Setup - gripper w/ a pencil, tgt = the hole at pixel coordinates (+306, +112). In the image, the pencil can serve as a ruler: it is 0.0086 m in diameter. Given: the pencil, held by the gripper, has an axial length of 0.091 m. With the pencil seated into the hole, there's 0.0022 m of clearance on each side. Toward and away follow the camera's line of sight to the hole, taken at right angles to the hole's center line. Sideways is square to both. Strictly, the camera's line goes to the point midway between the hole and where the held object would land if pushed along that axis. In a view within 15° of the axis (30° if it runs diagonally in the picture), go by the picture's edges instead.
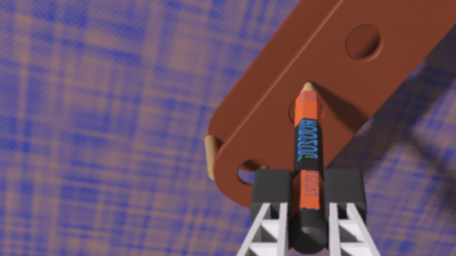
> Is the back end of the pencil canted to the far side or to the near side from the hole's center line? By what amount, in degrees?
5 deg to the near side
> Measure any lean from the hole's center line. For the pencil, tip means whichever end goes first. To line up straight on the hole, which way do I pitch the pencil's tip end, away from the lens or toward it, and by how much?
Toward the lens, 5°
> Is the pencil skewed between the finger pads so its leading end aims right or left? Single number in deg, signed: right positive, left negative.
0
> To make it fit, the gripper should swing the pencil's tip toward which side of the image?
Left
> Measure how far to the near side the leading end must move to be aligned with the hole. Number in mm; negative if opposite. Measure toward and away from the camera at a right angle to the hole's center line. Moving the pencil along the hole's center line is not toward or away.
-12.3
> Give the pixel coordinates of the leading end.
(308,81)
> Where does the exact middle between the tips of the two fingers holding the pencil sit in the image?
(308,191)
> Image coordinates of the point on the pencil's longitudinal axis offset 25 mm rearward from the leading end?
(308,113)
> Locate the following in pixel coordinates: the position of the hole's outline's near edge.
(300,98)
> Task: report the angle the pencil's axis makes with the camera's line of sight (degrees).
24
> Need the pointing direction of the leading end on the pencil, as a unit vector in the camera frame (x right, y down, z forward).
[0.00, -0.59, 0.81]
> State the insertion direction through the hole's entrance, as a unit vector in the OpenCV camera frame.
[-0.20, -0.59, 0.78]
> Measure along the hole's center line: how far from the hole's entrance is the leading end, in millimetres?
1.8 mm
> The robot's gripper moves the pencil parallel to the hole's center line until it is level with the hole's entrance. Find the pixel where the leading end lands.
(307,78)
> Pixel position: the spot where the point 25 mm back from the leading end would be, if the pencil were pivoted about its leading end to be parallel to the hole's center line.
(323,113)
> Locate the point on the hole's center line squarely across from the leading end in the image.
(307,114)
